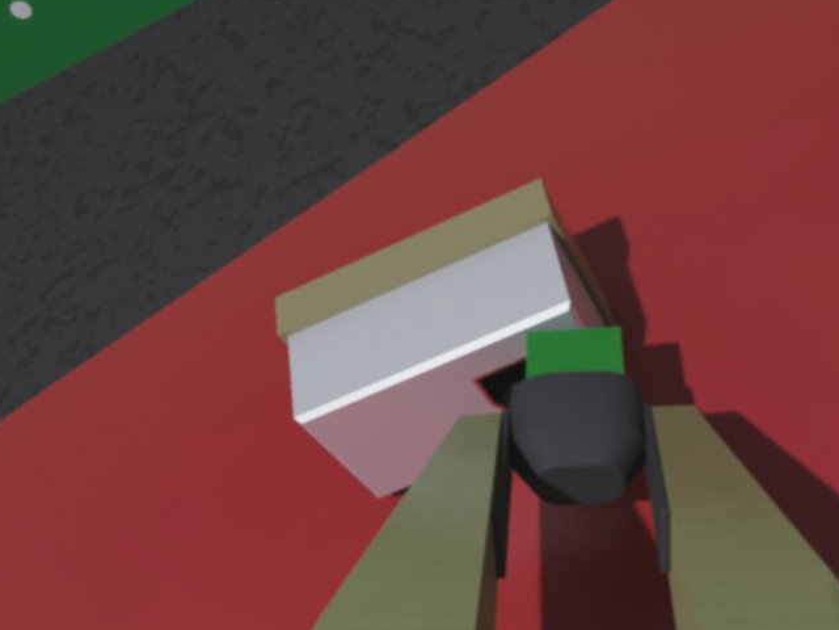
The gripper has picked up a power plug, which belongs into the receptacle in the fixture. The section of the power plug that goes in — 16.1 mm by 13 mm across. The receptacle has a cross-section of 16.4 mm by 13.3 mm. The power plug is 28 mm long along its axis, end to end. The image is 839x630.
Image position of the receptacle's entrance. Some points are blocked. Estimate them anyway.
(532, 382)
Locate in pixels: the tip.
(574, 352)
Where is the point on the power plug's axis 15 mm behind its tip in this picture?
(576, 420)
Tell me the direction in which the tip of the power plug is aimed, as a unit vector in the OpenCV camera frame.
[-0.02, -0.79, 0.61]
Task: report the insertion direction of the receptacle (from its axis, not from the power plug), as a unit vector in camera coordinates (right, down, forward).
[-0.20, -0.78, 0.60]
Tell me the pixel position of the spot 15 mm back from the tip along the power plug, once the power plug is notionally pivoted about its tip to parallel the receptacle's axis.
(592, 418)
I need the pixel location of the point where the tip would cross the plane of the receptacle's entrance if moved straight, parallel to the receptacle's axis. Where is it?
(572, 346)
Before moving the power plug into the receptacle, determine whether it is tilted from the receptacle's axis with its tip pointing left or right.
Right
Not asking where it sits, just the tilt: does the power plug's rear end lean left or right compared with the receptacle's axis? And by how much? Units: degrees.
10° left
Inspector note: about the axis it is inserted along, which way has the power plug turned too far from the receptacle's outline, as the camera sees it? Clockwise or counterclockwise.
clockwise
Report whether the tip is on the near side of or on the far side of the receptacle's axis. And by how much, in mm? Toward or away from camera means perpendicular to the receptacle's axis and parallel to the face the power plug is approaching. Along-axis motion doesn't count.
7 mm to the near side
